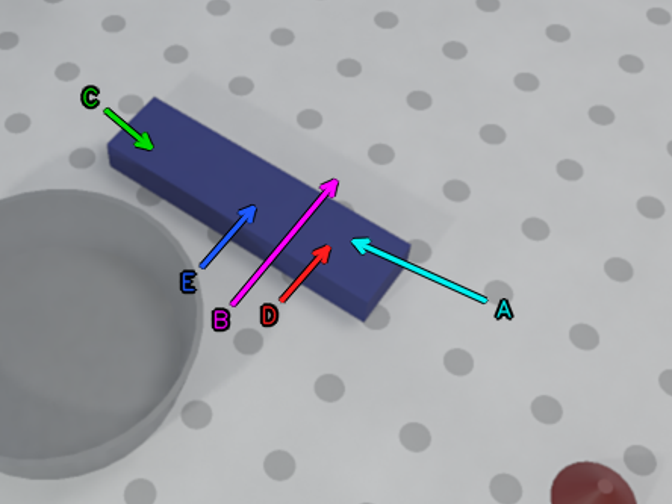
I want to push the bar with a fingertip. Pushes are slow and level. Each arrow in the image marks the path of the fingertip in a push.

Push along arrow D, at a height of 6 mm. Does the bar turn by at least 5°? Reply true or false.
true
